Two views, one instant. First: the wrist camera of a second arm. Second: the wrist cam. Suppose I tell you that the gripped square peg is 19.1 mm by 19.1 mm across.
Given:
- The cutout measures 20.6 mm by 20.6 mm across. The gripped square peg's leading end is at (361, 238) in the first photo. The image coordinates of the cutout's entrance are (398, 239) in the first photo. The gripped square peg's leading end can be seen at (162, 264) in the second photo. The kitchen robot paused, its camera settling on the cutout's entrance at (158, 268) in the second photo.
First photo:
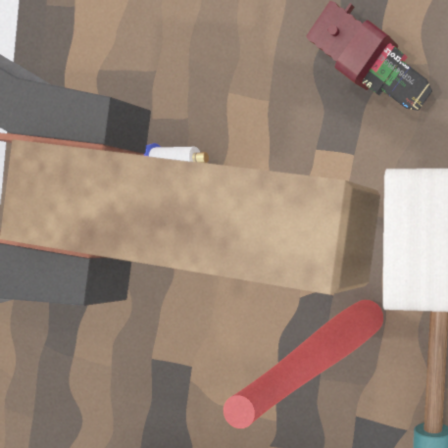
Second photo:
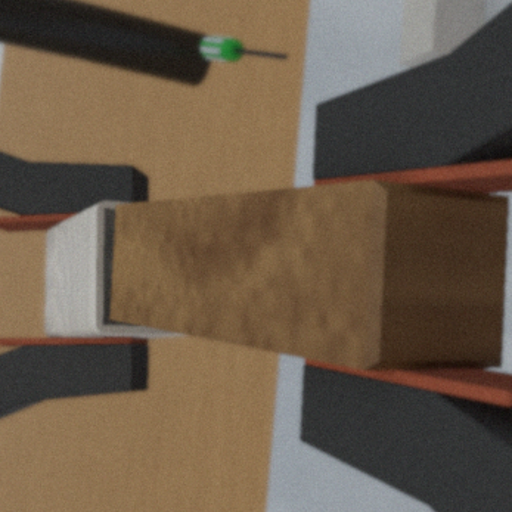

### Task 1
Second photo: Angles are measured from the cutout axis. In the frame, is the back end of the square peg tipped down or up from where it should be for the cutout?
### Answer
down
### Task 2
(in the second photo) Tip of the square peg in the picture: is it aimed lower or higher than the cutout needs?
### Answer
higher
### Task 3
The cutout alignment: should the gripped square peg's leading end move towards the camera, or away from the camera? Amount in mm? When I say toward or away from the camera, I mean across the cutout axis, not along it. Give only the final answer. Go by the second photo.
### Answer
away, 2 mm
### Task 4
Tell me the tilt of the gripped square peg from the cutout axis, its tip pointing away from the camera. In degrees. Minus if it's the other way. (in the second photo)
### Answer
-1
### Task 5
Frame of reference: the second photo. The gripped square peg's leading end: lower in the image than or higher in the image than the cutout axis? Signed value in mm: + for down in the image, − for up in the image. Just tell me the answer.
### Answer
-1
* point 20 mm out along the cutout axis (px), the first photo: (293, 237)
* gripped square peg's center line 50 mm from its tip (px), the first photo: (123, 204)
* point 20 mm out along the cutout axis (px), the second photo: (205, 256)
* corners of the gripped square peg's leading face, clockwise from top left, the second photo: (119, 211), (208, 218), (203, 314), (113, 313)
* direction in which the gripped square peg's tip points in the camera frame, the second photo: [-0.49, -0.01, 0.87]
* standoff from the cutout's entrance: 6 mm
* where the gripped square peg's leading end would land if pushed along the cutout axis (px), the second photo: (148, 268)
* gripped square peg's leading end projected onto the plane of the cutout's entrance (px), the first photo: (396, 239)
